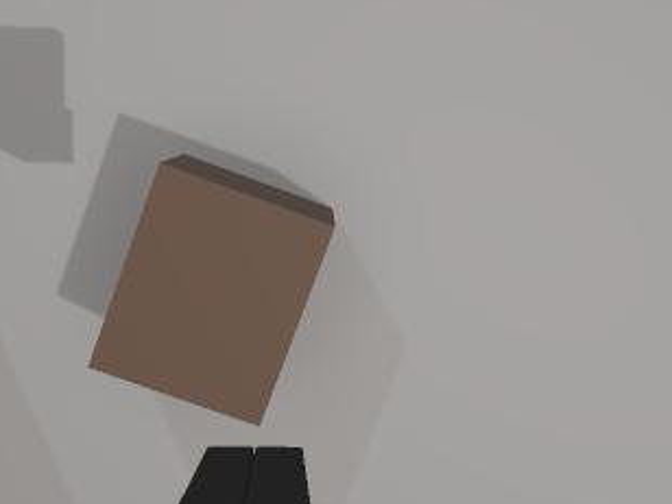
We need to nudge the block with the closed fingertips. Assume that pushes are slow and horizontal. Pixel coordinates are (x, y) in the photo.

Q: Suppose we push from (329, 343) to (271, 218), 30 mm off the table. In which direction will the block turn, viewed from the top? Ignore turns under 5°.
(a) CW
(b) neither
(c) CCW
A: c

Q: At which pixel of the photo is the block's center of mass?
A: (219, 281)

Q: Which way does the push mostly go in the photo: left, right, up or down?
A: up
